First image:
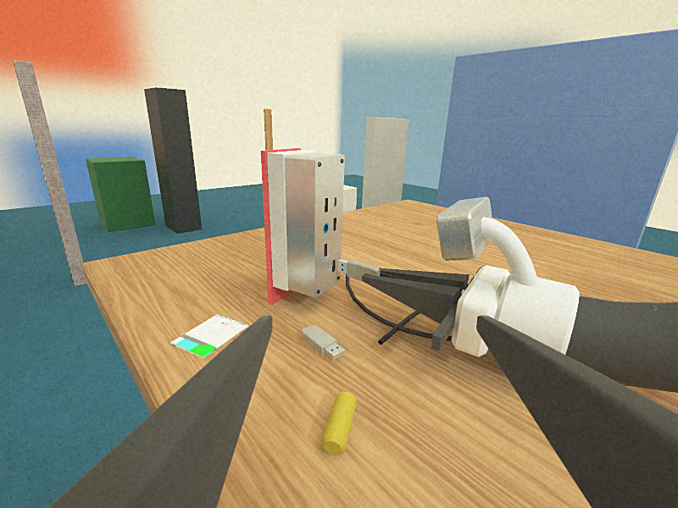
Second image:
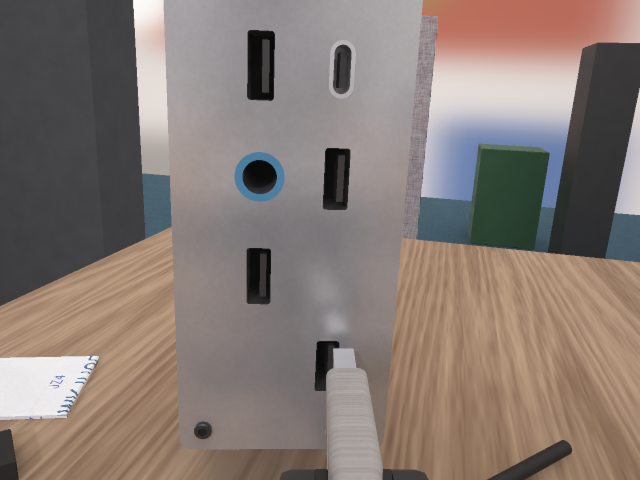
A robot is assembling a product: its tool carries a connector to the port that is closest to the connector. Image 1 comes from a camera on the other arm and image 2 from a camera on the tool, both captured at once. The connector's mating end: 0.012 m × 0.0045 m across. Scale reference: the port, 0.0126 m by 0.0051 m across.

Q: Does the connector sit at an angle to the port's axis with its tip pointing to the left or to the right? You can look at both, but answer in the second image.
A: Right

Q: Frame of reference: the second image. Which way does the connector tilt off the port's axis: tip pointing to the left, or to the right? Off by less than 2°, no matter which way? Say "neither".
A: Right
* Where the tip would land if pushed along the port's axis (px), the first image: (335, 264)
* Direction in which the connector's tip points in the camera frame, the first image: [-0.83, -0.22, 0.51]
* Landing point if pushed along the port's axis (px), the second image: (341, 364)

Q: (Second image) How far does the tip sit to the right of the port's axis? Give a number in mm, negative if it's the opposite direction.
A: 3

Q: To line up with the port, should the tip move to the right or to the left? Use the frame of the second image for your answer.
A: Left
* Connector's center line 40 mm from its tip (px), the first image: (374, 275)
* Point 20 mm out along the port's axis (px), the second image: (335, 419)
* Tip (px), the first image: (338, 265)
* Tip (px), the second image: (342, 372)
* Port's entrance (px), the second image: (326, 366)
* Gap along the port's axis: 4 mm

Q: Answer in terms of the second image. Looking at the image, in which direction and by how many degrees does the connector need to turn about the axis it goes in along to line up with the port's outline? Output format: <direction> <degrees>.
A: clockwise 2

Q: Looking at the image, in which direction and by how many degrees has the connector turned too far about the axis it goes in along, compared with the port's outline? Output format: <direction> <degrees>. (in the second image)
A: counterclockwise 2
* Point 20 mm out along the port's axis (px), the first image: (351, 270)
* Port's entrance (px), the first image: (333, 265)
